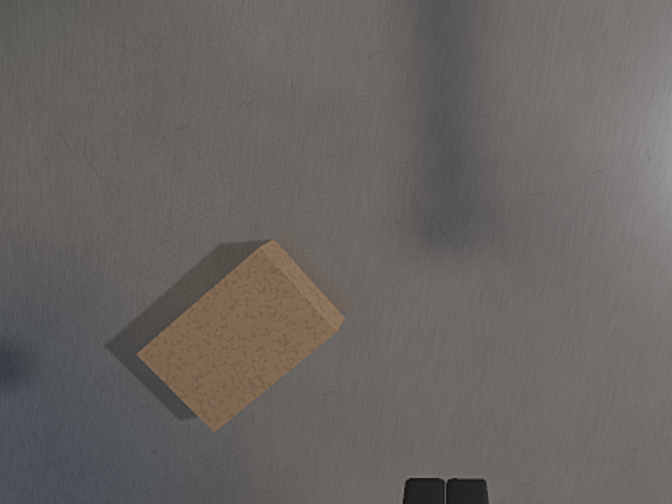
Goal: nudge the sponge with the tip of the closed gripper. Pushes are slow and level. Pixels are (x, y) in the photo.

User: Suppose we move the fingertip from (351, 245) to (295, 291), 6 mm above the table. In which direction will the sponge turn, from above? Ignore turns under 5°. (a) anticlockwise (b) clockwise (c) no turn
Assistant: c
